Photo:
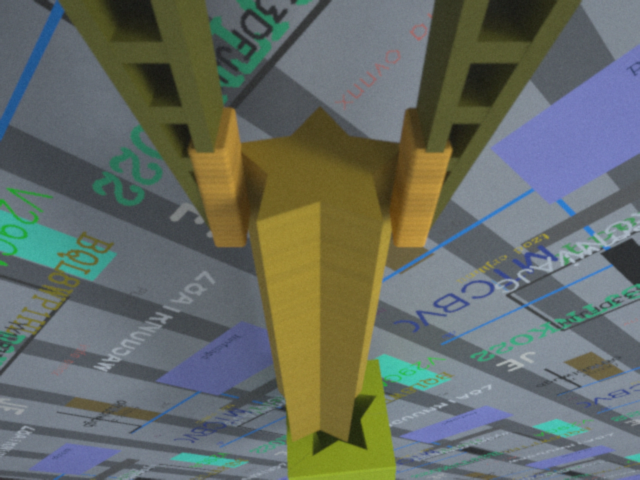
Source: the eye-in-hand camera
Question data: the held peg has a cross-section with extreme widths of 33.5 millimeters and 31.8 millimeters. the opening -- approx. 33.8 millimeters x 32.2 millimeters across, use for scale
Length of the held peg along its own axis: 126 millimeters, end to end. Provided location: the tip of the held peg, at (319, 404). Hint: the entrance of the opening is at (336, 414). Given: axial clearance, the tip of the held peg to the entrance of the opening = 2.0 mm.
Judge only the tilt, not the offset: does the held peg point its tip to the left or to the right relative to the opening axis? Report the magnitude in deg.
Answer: 6° left
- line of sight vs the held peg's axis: 19°
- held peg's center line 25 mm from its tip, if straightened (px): (312, 380)
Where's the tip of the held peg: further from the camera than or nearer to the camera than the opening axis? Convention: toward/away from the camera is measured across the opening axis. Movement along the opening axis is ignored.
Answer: further
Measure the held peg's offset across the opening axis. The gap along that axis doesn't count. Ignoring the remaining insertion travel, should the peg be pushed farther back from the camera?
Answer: No.
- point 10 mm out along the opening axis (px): (334, 405)
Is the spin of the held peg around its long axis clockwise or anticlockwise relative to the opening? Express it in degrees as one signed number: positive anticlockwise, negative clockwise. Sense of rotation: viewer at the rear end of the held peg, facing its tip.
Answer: -4
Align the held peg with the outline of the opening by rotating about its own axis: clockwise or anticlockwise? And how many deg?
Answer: 4° anticlockwise
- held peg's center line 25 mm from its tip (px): (319, 379)
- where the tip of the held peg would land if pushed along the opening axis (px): (320, 406)
